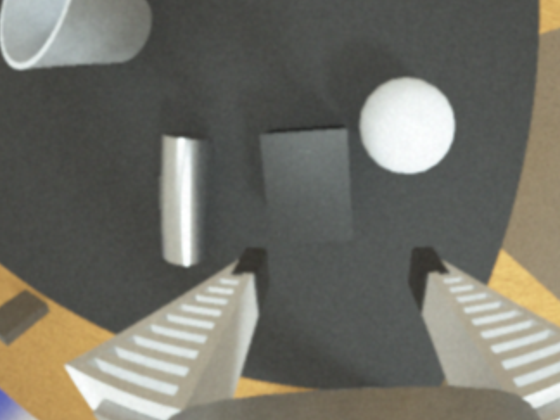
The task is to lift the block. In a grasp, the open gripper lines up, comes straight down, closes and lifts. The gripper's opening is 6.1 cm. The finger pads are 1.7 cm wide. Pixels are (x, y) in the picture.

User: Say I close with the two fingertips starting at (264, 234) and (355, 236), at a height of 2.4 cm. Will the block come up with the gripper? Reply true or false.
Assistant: true
